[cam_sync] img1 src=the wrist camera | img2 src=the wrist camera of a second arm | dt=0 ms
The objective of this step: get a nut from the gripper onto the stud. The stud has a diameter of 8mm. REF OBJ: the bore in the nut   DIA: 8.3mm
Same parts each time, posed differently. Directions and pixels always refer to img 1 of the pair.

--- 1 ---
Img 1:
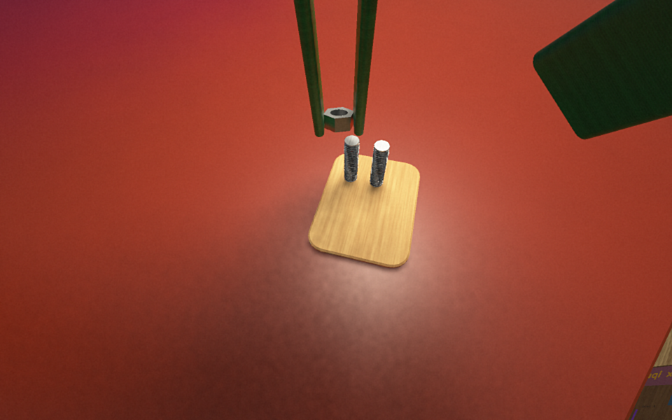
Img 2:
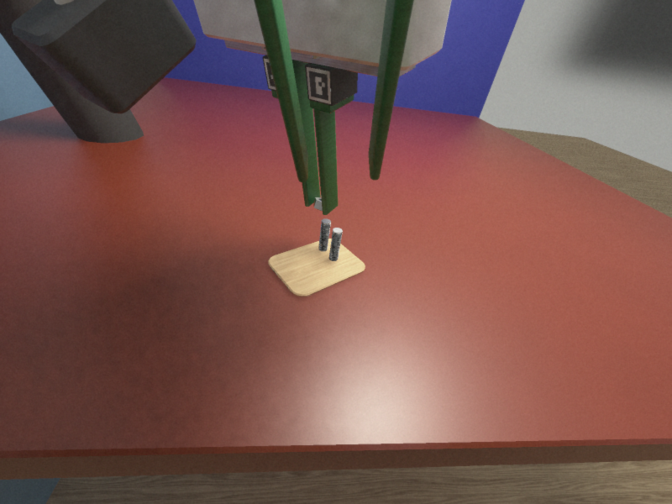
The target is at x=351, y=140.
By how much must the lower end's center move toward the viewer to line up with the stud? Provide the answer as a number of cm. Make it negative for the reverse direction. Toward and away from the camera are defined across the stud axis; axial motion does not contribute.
0.00
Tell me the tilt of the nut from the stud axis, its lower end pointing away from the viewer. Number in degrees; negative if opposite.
-17
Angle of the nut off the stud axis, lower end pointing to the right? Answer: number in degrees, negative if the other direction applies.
0
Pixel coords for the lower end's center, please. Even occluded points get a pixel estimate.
x=338, y=126

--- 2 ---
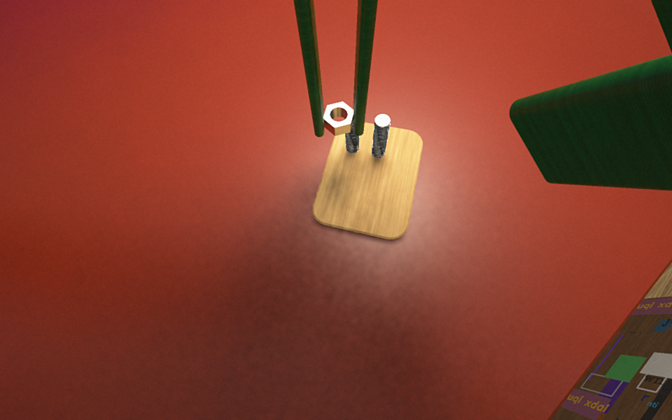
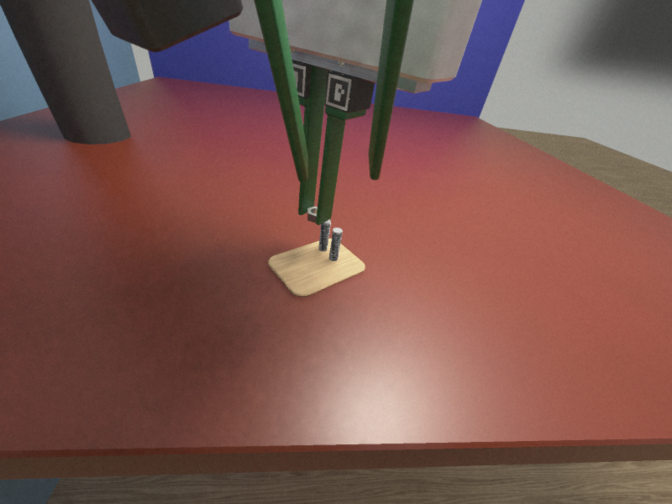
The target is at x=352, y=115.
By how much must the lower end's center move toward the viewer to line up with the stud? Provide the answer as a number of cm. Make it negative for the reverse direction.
-0.63
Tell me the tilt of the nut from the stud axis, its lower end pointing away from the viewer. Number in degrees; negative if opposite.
1
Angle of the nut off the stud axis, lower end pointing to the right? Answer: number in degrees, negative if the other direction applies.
-2
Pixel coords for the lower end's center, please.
x=339, y=123

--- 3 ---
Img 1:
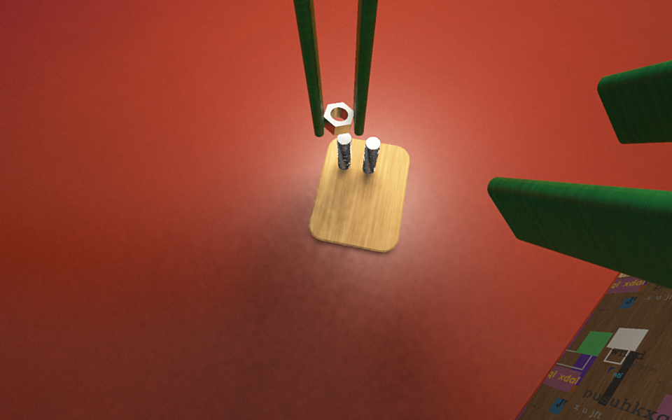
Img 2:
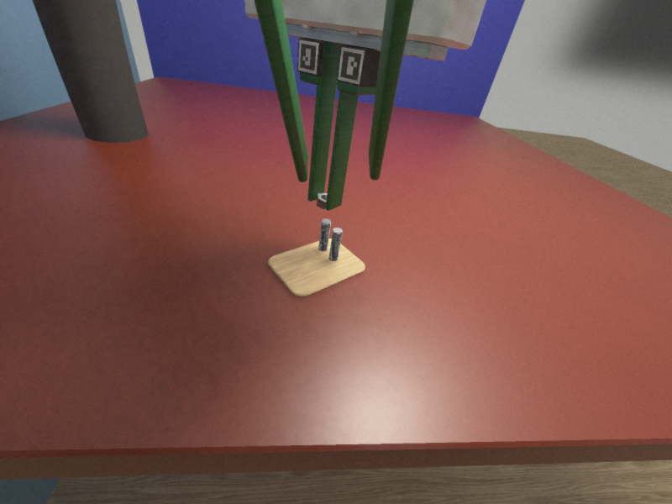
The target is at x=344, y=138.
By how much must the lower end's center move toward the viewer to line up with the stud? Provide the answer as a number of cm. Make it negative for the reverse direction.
-0.07
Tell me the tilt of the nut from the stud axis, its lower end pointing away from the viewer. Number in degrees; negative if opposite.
-3
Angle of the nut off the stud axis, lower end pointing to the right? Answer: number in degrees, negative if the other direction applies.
-7
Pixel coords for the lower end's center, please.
x=337, y=124

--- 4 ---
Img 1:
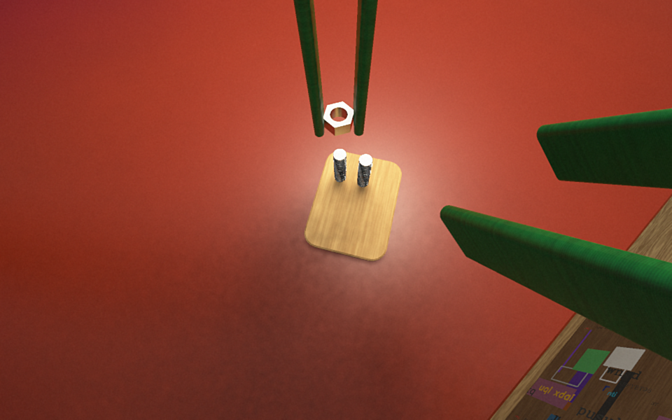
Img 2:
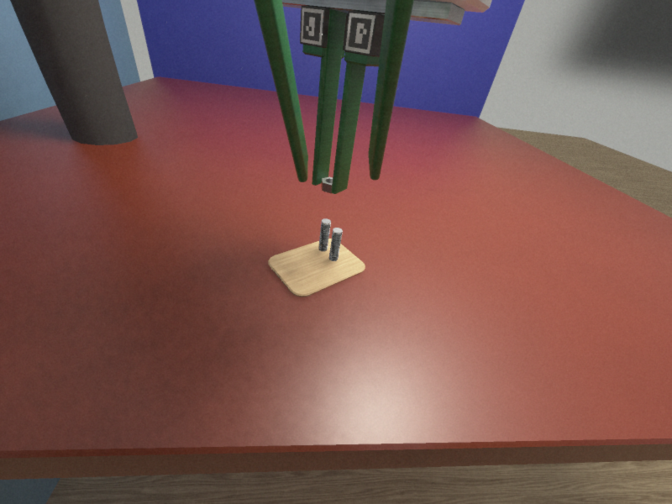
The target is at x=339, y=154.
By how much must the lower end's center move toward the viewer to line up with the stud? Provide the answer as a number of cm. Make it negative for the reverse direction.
0.00
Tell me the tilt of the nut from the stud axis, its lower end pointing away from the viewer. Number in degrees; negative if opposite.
0
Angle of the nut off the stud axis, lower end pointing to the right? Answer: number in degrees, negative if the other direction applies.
0
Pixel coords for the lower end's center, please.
x=339, y=123
